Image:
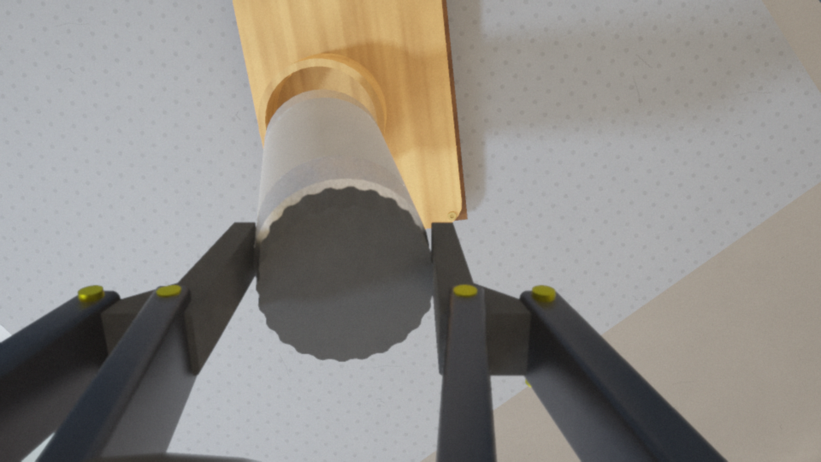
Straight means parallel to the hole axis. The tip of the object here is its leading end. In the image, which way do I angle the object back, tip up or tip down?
Tip down

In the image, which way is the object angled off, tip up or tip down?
Tip up

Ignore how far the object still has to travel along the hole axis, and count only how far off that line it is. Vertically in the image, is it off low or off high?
Low

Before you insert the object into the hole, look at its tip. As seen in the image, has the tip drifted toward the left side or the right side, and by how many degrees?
The left side, 10 degrees

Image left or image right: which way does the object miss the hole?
Image right
